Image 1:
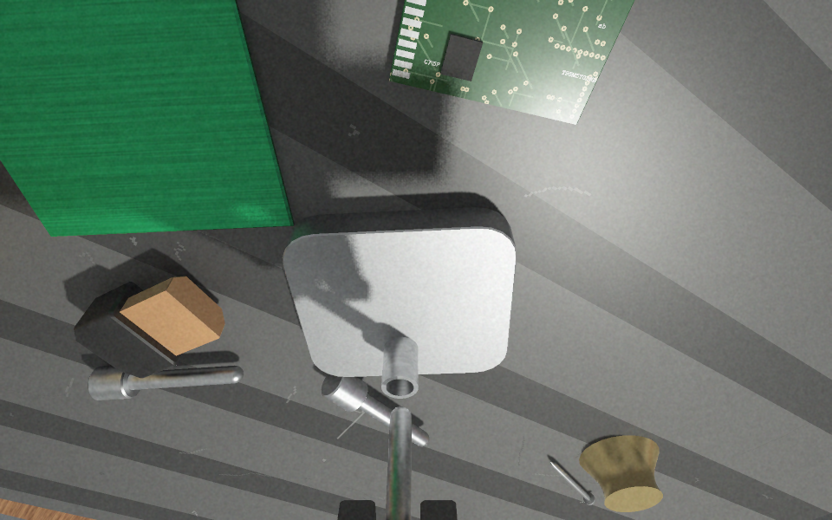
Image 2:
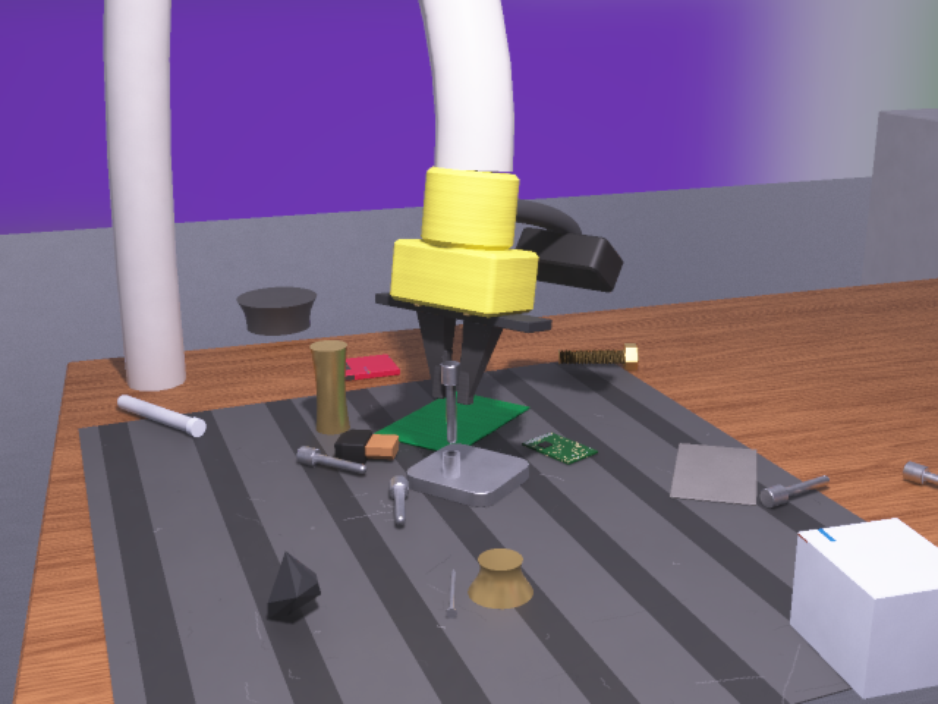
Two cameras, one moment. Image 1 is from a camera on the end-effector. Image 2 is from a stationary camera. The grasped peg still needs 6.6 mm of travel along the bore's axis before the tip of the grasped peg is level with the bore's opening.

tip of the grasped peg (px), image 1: [401, 408]
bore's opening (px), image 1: [399, 387]
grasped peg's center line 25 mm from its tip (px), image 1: [398, 505]
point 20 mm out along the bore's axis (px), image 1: [397, 456]
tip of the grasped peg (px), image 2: [451, 443]
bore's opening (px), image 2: [451, 453]
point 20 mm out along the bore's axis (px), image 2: [450, 421]
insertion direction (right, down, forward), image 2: [0.01, 0.95, 0.31]
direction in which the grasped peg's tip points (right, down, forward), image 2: [0.01, 0.95, 0.32]
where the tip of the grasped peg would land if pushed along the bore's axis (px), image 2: [452, 453]
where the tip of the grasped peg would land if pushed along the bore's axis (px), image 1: [401, 387]
